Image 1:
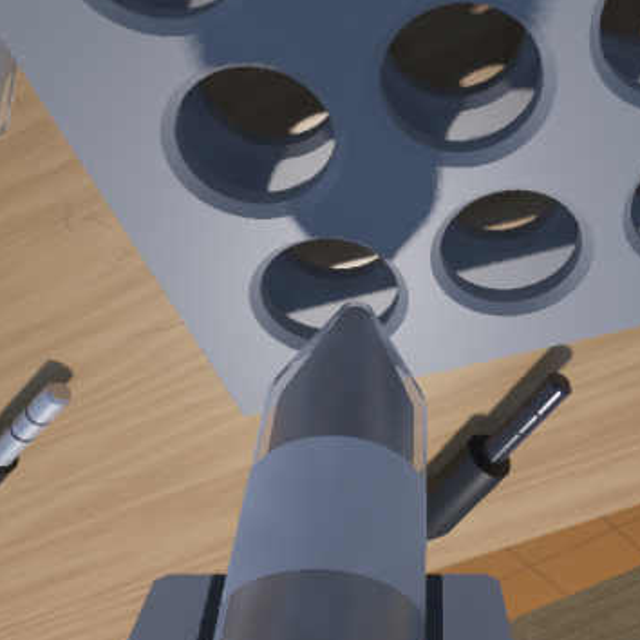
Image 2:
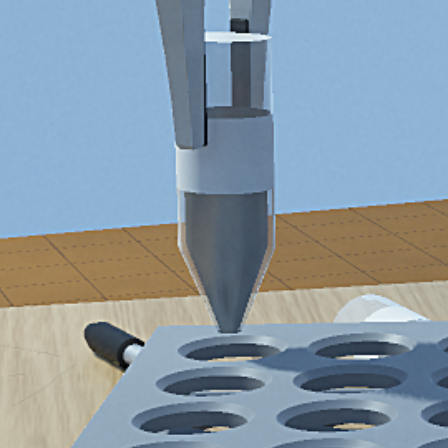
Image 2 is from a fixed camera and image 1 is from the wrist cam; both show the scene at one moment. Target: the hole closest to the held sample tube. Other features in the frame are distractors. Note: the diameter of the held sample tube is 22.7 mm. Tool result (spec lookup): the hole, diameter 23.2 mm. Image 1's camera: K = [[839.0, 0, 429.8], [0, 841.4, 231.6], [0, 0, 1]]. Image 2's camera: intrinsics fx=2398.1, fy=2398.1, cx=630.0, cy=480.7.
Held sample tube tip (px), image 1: (356, 314)
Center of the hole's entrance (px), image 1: (329, 299)
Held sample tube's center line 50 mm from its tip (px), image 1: (324, 610)
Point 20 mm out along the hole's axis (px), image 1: (320, 390)
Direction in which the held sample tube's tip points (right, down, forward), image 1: [0.00, -0.58, 0.81]
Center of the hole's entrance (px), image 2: (232, 348)
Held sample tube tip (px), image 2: (229, 331)
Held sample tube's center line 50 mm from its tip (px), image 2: (224, 122)
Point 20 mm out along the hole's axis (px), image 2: (227, 267)
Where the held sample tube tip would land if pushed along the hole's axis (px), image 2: (230, 353)
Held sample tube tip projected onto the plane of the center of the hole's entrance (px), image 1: (357, 291)
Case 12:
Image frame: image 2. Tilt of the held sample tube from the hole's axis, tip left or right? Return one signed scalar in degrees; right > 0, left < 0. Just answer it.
-2
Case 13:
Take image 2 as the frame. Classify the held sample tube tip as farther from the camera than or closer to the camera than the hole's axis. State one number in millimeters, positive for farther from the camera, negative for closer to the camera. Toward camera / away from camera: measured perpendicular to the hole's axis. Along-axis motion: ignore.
-5
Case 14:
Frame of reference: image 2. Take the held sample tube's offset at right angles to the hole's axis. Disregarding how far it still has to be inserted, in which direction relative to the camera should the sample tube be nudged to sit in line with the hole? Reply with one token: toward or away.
away
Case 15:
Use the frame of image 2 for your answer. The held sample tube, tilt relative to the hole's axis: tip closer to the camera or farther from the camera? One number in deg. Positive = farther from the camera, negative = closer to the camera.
-1
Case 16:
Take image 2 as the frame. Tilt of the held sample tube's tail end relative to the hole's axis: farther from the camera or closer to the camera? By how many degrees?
Farther, 1°
